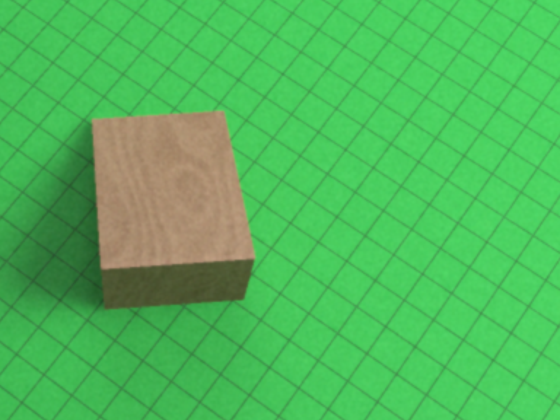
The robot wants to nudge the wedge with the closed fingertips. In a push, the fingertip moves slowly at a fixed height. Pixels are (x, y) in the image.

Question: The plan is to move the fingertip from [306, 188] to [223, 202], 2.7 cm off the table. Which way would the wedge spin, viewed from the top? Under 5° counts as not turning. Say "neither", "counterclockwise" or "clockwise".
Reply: neither
